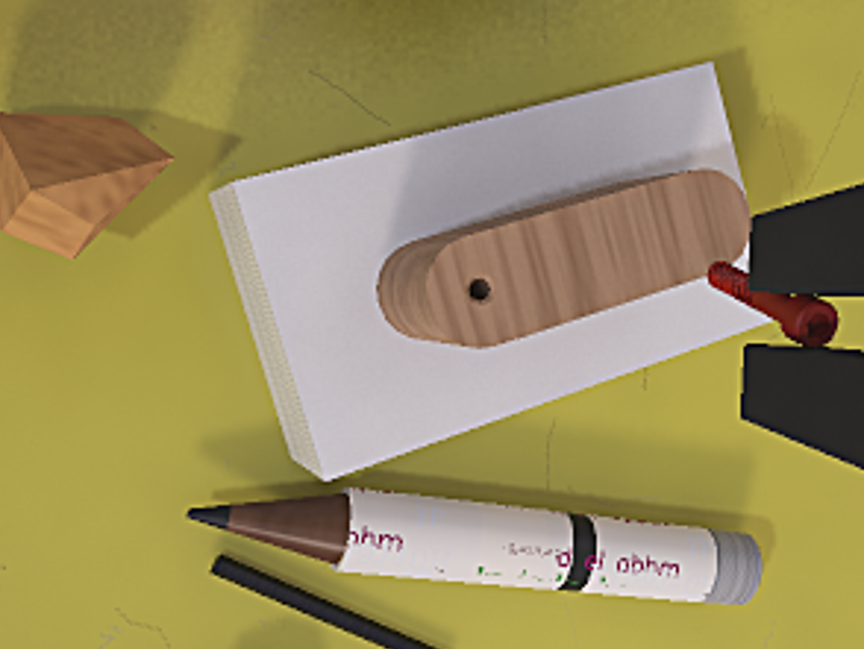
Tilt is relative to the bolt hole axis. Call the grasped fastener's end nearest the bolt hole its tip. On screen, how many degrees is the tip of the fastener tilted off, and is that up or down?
14°, up

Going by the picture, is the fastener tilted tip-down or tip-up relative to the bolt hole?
tip-up

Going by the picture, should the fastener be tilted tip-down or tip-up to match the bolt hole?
tip-down

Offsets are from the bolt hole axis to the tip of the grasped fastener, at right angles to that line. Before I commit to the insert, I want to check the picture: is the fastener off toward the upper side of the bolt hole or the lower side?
It's off toward the upper side in the picture.

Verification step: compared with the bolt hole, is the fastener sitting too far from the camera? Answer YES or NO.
NO
